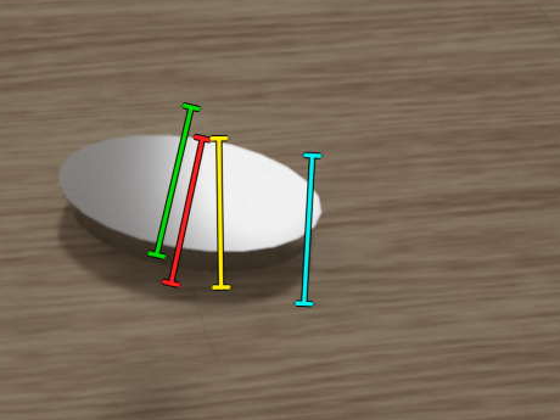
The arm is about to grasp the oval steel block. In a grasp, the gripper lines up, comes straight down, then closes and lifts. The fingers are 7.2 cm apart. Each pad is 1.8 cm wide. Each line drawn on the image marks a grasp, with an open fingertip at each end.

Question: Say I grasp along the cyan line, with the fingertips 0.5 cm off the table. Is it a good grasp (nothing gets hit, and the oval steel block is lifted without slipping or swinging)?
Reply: No.
